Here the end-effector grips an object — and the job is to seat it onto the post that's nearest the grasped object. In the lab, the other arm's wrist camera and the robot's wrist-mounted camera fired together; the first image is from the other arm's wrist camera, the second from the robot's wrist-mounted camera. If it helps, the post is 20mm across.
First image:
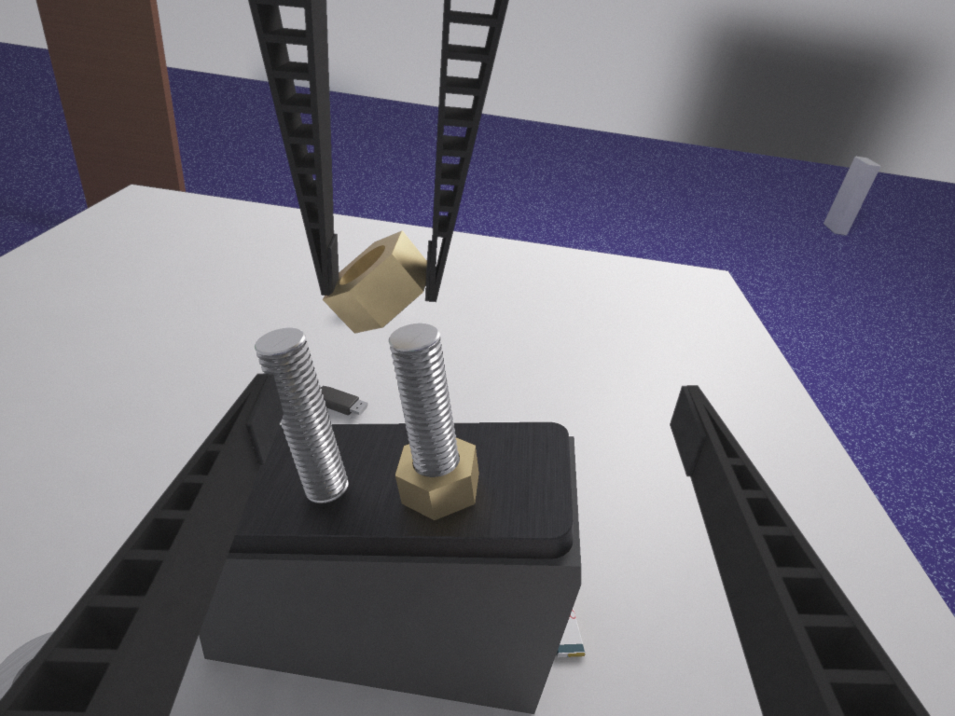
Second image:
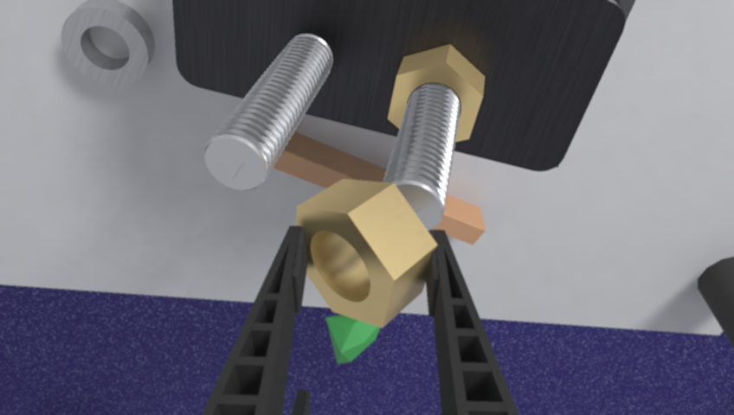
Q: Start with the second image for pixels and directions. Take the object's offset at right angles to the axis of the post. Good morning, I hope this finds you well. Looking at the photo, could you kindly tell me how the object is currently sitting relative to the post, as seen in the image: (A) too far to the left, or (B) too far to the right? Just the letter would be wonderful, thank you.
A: A
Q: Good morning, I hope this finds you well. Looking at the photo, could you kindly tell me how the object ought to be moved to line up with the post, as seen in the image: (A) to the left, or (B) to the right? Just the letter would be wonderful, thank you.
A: B
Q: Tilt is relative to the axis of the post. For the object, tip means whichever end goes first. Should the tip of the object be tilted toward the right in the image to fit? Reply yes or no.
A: no
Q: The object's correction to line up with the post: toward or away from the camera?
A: Away
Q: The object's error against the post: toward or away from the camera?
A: Toward
